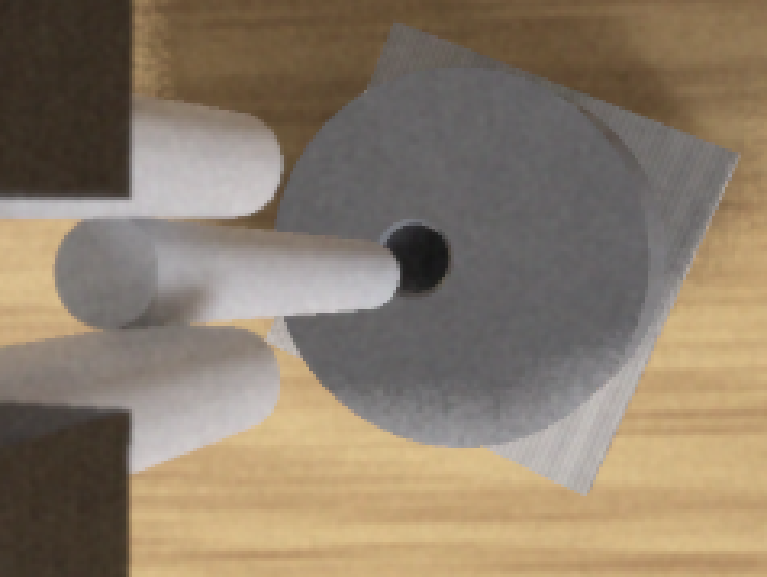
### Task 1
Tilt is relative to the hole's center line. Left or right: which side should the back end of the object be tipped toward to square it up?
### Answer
Left
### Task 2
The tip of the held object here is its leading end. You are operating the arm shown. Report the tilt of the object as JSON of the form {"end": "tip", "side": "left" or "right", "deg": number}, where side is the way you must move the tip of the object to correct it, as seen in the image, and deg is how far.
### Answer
{"end": "tip", "side": "right", "deg": 2}
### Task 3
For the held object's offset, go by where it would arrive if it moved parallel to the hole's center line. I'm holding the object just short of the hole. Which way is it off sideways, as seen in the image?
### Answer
Left.
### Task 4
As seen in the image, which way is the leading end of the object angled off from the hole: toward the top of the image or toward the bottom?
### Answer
bottom
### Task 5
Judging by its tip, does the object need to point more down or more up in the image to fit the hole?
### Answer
up
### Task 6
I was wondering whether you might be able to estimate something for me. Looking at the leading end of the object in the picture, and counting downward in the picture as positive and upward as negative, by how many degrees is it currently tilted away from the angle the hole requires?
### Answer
+2°
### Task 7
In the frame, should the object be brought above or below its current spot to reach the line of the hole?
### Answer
Above
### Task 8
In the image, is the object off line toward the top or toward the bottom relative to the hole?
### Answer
Toward the bottom
